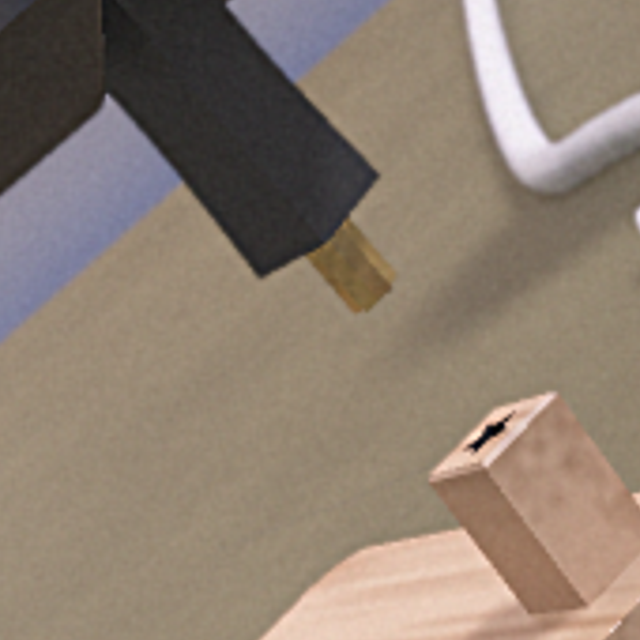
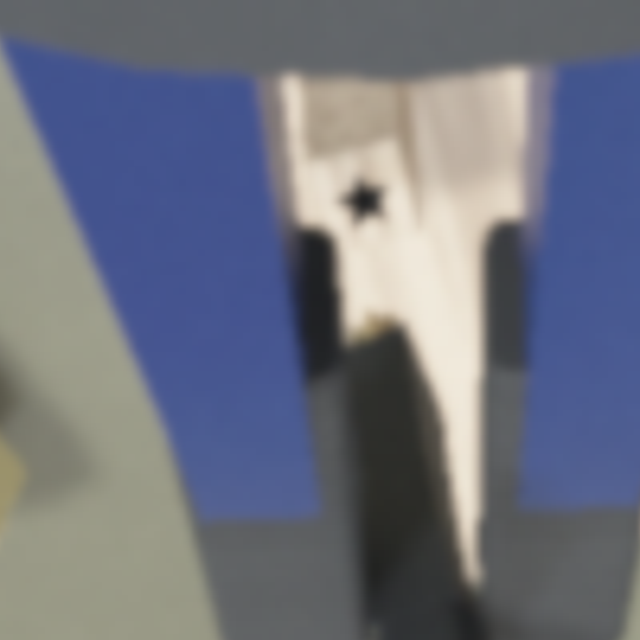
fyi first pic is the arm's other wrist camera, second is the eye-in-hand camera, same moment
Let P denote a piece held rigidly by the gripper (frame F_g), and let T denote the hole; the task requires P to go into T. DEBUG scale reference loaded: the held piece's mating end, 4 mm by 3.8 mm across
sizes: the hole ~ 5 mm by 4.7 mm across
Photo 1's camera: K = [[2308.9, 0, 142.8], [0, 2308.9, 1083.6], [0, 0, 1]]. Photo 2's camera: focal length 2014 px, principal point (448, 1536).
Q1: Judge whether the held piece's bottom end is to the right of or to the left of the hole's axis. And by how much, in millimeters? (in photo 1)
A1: 0.5 mm left

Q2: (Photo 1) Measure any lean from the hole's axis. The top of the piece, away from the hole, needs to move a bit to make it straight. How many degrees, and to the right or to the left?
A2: 4° to the right

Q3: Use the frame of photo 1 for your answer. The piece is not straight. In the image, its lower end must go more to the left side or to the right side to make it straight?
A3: left

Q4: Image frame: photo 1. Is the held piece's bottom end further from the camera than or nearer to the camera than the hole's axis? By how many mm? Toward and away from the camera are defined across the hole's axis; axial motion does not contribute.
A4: 1.1 mm further

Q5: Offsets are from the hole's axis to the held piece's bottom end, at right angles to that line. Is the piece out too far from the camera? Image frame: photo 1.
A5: Yes

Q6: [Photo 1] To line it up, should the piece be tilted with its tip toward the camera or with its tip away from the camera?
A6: Tilt it 3° with its tip toward the camera.

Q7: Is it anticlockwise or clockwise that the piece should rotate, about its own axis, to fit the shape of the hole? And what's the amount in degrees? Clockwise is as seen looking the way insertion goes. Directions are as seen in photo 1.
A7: Hard to tell from this view: somewhere between 31° clockwise and 0°. I'd look again from closer, or from another side.
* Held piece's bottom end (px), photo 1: (377, 297)
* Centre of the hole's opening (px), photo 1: (488, 434)
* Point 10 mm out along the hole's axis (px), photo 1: (405, 321)
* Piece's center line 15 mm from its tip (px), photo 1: (234, 129)
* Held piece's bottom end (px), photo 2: (375, 328)
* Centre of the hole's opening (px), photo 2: (364, 201)
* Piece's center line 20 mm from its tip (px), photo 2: (409, 514)
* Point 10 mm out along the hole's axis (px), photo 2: (371, 292)
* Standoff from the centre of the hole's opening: 12.4 mm
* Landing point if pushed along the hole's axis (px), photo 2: (367, 215)
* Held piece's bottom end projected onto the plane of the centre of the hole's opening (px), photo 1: (481, 435)

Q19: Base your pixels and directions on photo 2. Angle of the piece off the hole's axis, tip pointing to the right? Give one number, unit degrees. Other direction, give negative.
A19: -4
